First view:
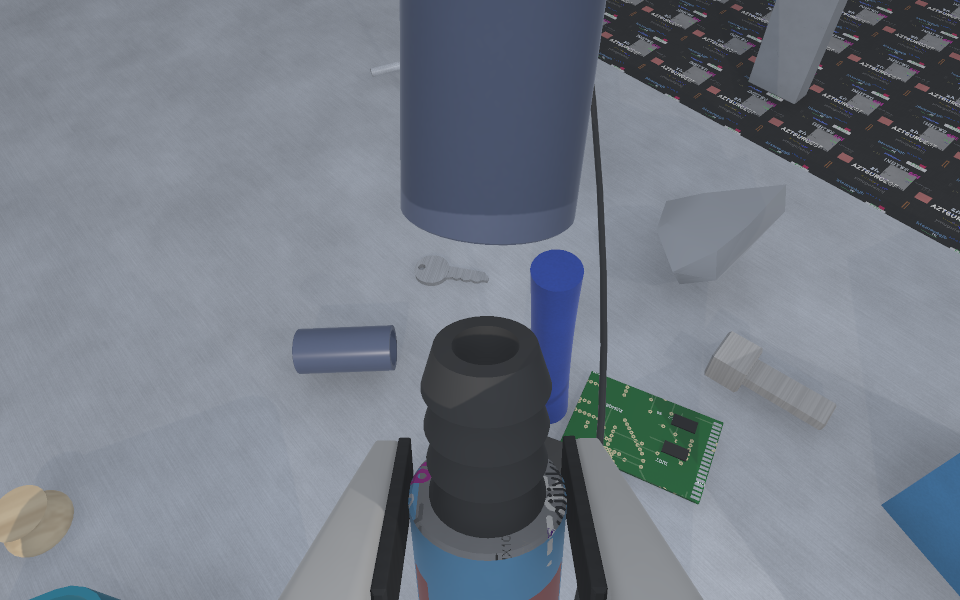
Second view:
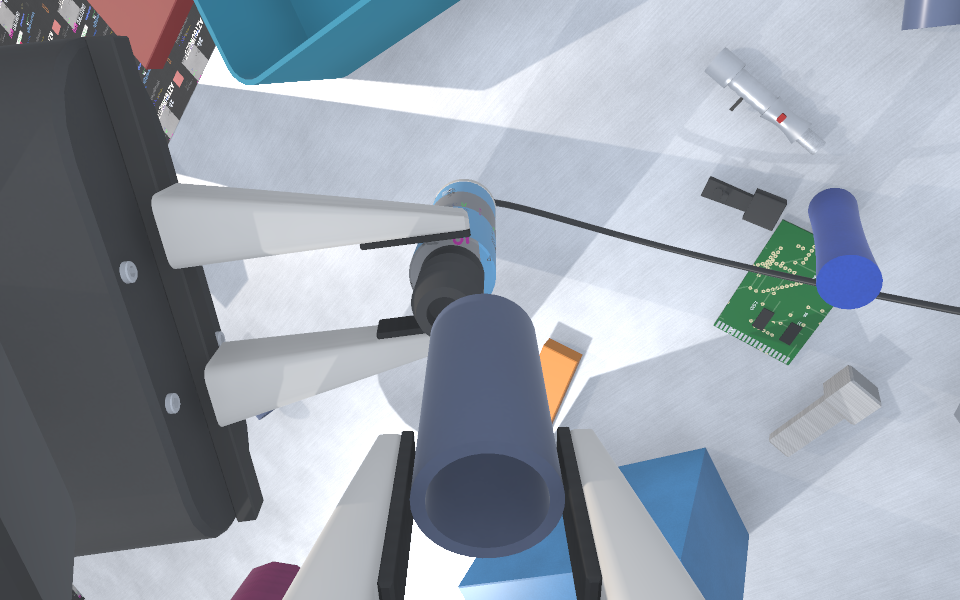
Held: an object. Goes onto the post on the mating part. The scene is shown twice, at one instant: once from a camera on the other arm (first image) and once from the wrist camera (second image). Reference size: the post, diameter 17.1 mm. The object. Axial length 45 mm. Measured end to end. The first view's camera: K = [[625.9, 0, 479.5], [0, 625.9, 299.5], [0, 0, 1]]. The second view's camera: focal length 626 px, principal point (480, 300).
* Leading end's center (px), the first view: (487, 209)
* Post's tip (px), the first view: (485, 344)
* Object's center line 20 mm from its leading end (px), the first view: (499, 37)
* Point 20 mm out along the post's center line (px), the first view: (483, 192)
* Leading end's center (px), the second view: (483, 340)
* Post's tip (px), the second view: (445, 314)
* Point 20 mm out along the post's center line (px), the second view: (437, 354)
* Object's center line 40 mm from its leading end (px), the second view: (486, 476)
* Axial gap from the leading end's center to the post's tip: 14 mm
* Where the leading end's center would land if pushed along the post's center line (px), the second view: (484, 313)
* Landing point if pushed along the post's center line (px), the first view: (488, 307)
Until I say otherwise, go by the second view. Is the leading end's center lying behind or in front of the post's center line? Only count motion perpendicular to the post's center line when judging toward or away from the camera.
In front
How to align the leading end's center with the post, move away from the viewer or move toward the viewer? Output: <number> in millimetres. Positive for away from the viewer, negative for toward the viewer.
+1
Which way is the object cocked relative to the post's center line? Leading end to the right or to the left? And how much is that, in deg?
Left, 2°
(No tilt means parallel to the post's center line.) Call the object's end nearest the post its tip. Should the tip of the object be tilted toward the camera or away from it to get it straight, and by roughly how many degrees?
Away from the camera, 4°
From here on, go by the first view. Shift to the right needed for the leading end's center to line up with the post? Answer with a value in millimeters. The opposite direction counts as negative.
0
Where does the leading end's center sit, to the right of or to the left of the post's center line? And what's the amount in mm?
0 mm
